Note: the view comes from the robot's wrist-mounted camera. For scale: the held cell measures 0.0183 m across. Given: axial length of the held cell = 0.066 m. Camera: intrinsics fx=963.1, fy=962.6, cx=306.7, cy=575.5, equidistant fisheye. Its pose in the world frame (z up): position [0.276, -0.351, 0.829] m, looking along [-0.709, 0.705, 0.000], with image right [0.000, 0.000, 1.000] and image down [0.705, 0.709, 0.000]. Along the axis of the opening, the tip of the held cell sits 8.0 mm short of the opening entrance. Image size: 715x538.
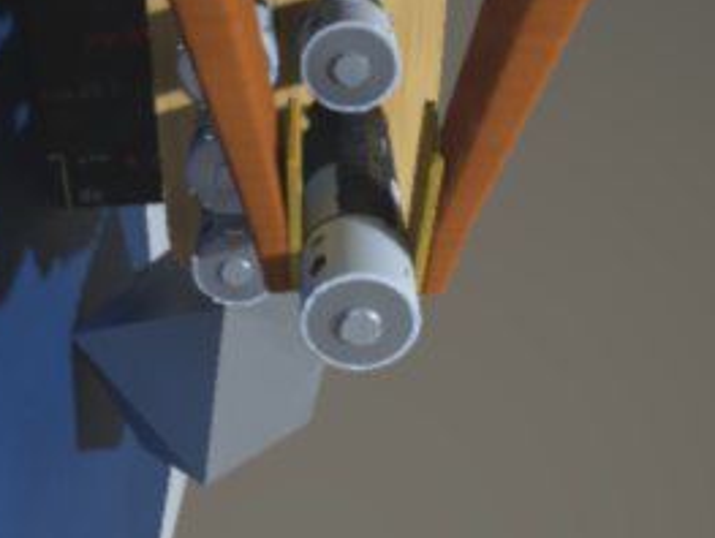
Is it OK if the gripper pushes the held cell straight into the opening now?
Yes. It's lined up and straight, so push it straight in.
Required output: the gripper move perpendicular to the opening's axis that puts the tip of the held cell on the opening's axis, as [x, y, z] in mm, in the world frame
[0.0, -0.1, -0.2]
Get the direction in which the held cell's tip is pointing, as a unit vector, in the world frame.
[-0.99, -0.10, 0.00]
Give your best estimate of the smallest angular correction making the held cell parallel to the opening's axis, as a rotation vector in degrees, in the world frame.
[0, 0, 0]
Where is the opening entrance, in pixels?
(344, 128)
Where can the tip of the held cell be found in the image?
(346, 144)
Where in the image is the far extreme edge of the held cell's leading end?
(349, 182)
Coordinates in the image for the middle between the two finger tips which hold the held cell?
(354, 260)
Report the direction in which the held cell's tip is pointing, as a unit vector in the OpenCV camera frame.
[0.00, -0.77, 0.63]
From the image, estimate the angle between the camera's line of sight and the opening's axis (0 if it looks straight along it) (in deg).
24 degrees
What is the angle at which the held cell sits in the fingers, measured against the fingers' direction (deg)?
68 degrees
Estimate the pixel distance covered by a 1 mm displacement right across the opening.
4.7
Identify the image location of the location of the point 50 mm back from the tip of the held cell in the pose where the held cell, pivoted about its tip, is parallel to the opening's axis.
(356, 271)
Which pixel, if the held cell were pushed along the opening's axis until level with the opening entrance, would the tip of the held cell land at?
(345, 129)
